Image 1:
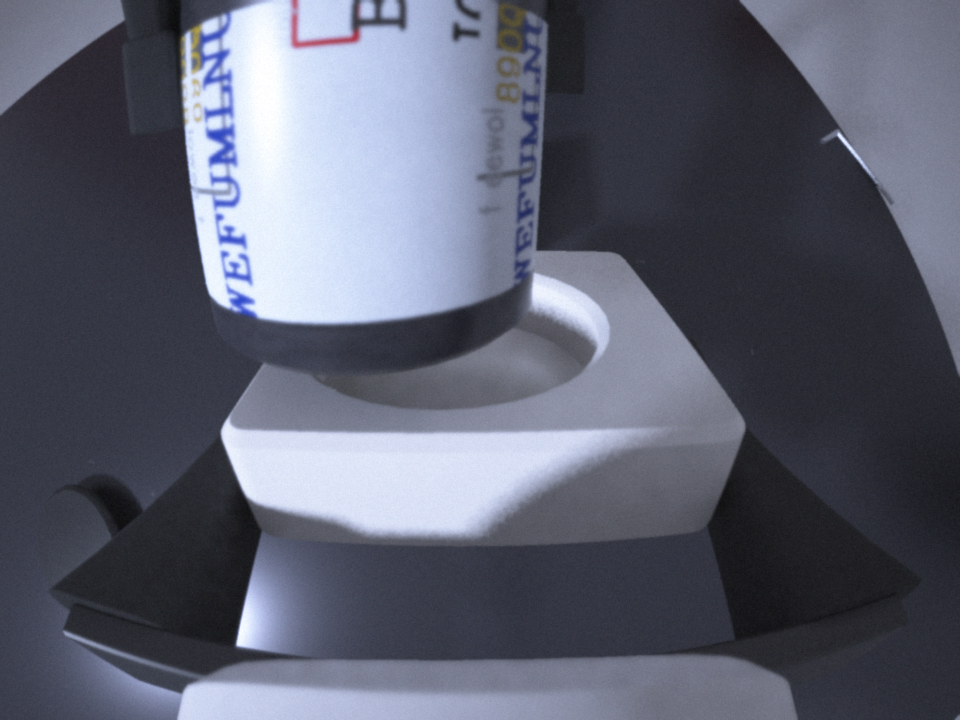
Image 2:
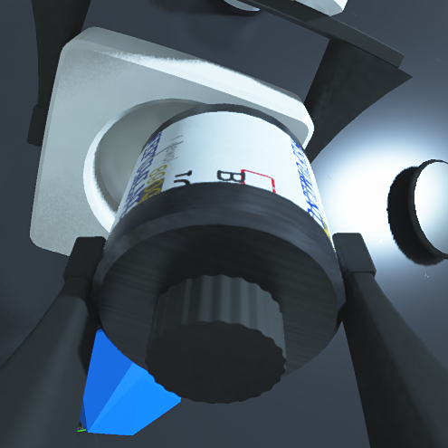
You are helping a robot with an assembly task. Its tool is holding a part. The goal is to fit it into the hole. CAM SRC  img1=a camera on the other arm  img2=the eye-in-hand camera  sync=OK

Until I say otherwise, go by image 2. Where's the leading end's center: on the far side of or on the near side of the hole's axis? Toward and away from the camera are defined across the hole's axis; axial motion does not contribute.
near side
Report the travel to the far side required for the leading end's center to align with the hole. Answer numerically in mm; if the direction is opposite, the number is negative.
7.8
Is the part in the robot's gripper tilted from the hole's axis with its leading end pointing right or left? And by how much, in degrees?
right, 2 deg
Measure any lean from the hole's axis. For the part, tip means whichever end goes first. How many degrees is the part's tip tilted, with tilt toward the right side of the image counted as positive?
2°
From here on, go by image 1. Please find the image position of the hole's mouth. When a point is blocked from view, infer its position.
x=450, y=316
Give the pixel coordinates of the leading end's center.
x=372, y=299
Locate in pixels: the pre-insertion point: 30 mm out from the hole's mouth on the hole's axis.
x=445, y=171
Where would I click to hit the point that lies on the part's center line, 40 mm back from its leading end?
x=363, y=70
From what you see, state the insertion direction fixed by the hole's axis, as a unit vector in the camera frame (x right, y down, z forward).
[0.01, 0.86, 0.50]
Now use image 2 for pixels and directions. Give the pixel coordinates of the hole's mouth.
x=175, y=187
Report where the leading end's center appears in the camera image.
x=223, y=184
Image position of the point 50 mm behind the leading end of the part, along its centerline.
x=218, y=295
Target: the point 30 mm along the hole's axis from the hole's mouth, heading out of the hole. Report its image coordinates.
x=168, y=240
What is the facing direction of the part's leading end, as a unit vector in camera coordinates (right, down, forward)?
[0.03, -0.63, 0.77]
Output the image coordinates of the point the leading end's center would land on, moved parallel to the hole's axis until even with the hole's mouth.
x=222, y=170
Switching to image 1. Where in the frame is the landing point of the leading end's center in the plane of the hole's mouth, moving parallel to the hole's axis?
x=378, y=345
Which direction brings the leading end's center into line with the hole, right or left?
right
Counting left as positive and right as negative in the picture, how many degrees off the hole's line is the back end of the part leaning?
-2°
